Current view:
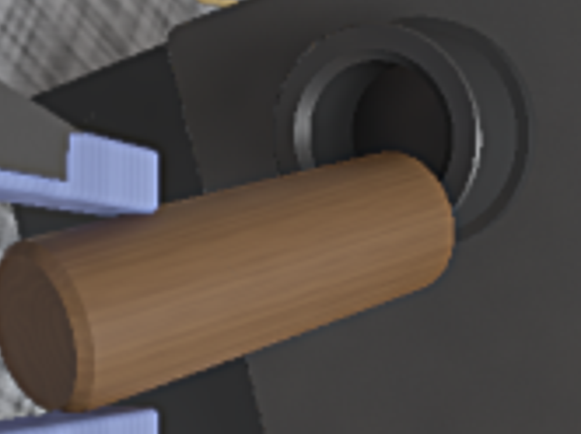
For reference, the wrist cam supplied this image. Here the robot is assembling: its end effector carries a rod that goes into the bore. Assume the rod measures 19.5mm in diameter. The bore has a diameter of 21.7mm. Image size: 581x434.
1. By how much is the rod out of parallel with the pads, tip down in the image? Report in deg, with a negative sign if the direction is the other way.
-14
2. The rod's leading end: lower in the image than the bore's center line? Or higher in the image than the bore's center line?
lower
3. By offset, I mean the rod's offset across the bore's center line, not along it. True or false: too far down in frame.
True
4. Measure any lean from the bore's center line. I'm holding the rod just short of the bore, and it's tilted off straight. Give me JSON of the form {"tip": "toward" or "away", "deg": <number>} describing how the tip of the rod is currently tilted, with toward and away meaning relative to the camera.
{"tip": "toward", "deg": 18}
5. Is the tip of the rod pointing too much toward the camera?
Yes
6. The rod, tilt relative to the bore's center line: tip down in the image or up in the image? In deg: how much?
4° up
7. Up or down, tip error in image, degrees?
Up 4°
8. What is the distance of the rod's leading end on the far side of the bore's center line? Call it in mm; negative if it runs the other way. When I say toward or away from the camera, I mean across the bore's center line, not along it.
-4.1
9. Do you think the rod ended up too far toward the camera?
Yes
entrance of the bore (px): (371, 135)
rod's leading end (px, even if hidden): (403, 219)
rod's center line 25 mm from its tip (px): (274, 258)
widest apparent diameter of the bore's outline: 152 px
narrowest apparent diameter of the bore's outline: 138 px
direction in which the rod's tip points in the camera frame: [0.75, -0.25, 0.61]
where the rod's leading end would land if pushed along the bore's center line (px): (410, 218)
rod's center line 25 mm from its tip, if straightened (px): (323, 239)
